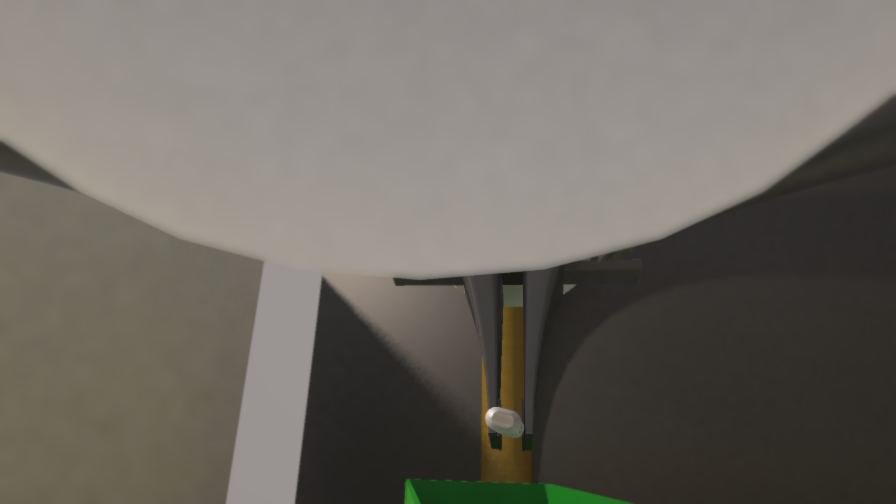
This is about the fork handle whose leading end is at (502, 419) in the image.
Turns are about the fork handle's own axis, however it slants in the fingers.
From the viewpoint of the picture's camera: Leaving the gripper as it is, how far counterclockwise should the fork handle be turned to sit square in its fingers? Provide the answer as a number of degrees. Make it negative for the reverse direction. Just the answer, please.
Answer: +14

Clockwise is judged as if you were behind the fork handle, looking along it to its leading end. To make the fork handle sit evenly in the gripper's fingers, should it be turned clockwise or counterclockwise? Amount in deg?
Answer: 14 deg clockwise

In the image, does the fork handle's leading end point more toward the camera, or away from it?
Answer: toward
